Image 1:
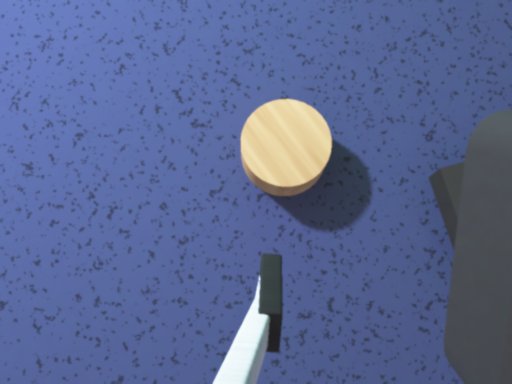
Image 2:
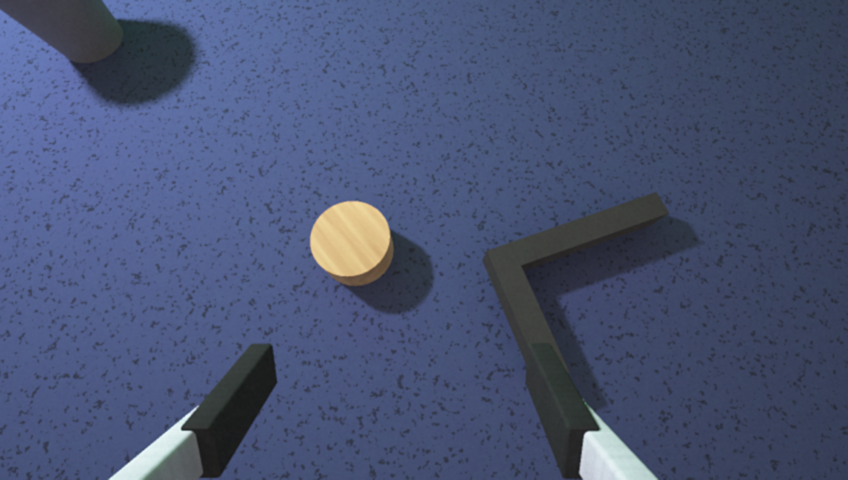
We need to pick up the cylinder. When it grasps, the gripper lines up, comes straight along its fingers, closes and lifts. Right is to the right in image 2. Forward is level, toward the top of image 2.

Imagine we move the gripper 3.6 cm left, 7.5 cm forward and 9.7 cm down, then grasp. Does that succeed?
Yes

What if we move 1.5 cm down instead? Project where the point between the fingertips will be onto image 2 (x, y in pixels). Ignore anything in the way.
[403, 364]

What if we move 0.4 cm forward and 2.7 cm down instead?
[405, 354]

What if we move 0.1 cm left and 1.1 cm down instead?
[400, 364]

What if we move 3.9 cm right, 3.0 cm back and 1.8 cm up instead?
[535, 477]
